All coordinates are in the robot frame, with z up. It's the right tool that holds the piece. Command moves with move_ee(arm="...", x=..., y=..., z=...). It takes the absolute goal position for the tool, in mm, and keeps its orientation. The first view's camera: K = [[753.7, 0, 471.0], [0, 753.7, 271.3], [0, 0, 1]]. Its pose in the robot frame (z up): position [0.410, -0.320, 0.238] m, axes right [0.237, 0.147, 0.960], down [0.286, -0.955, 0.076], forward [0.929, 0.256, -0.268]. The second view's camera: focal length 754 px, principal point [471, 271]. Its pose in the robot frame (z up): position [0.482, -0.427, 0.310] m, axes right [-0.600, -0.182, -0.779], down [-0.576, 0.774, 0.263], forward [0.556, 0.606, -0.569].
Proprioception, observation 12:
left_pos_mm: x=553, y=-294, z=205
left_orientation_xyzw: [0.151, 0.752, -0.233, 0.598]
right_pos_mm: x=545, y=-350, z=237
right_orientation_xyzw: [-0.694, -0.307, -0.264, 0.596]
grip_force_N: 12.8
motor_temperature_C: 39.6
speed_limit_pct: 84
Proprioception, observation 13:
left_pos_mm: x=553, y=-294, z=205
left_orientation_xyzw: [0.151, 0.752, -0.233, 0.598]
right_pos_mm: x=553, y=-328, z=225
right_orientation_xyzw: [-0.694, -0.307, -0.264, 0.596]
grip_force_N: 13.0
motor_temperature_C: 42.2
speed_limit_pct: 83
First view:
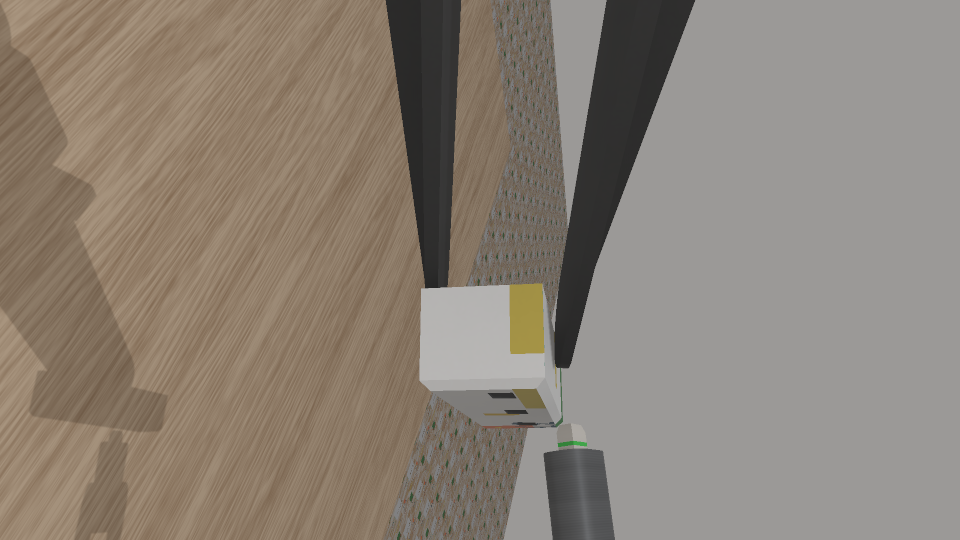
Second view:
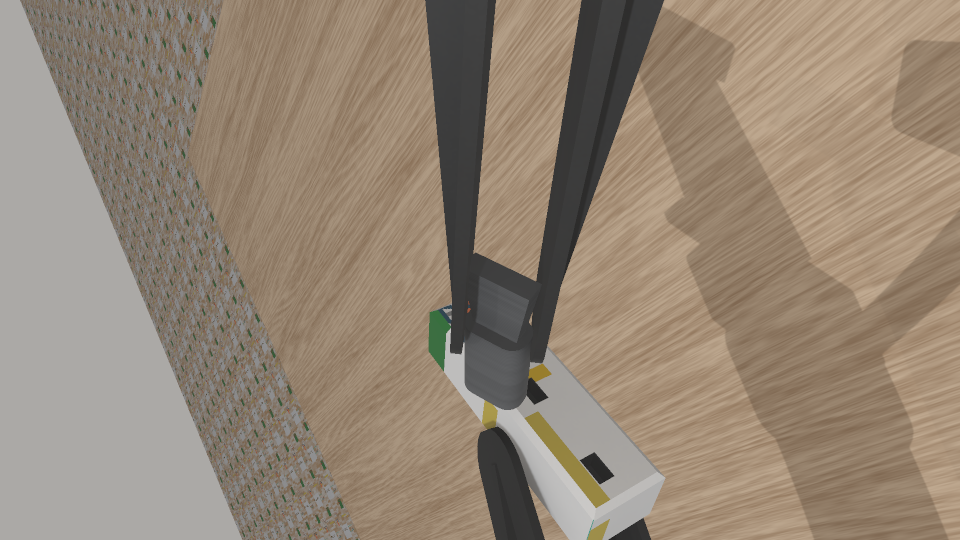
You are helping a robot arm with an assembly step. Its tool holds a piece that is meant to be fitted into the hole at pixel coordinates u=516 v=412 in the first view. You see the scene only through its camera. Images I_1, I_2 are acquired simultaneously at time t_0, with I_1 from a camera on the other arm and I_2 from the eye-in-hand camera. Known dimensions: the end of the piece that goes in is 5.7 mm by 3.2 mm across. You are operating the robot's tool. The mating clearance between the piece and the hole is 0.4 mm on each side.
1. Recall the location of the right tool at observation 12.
x=545, y=-350, z=237

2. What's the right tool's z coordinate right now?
225
